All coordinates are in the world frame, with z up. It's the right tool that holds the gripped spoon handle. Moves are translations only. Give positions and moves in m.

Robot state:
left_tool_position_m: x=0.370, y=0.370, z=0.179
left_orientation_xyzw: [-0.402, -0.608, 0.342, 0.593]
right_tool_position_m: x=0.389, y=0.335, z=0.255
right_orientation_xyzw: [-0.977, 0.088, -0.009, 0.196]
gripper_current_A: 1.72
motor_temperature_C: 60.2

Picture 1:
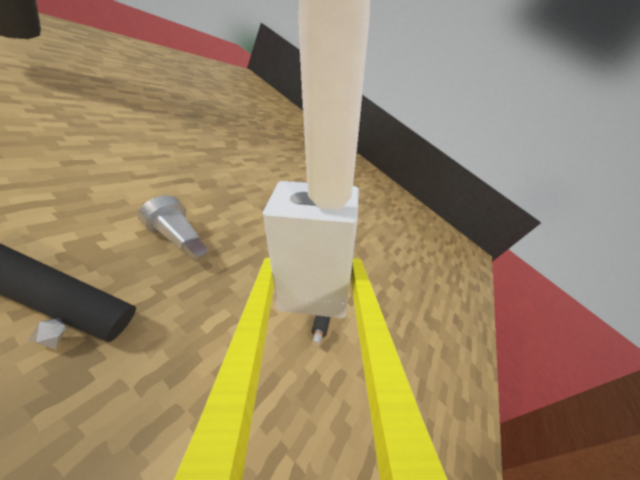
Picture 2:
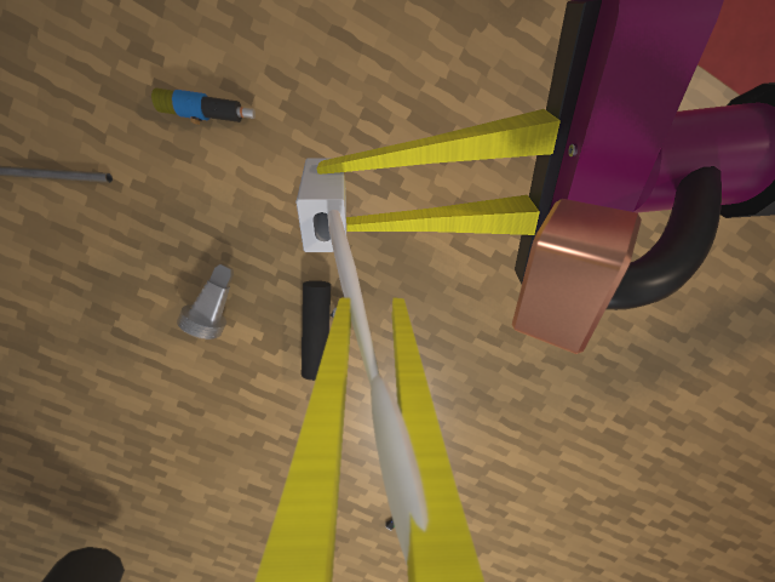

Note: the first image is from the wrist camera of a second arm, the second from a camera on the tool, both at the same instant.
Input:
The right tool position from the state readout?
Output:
x=0.389, y=0.335, z=0.255
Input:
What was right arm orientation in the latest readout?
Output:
[-0.977, 0.088, -0.009, 0.196]
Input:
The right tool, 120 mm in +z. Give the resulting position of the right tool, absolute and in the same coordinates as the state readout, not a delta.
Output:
x=0.389, y=0.335, z=0.375
